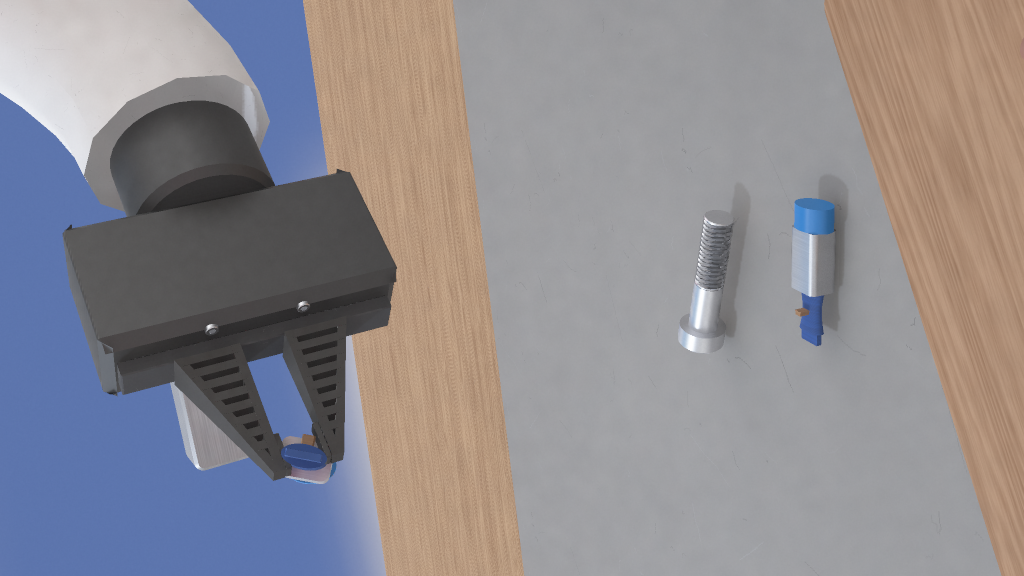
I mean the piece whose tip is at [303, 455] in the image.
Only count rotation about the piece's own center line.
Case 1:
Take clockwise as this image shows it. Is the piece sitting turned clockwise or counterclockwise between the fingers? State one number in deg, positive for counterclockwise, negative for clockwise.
-28
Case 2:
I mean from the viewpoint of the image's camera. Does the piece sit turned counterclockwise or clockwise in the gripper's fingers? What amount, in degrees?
28° clockwise
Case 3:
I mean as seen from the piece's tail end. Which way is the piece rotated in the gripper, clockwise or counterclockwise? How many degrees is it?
28° counterclockwise
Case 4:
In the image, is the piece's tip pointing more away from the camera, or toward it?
toward
